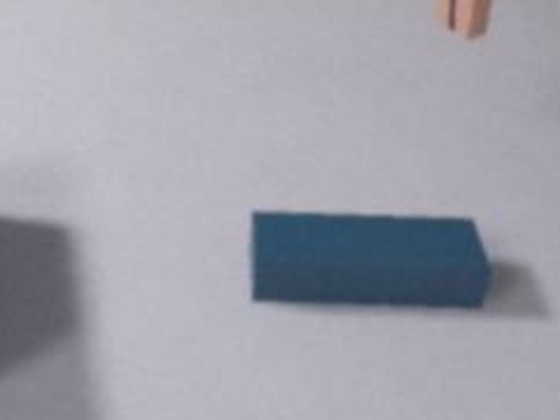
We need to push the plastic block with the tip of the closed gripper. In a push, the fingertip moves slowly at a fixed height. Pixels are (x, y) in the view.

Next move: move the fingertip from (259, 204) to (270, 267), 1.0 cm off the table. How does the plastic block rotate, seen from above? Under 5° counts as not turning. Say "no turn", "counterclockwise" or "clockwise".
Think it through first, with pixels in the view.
In the view, it goes mostly down.
The center of mass is at (364, 258).
The push's line passes left of the center of mass.
Pushing down, left of the center of mass, turns it counterclockwise.
Answer: counterclockwise
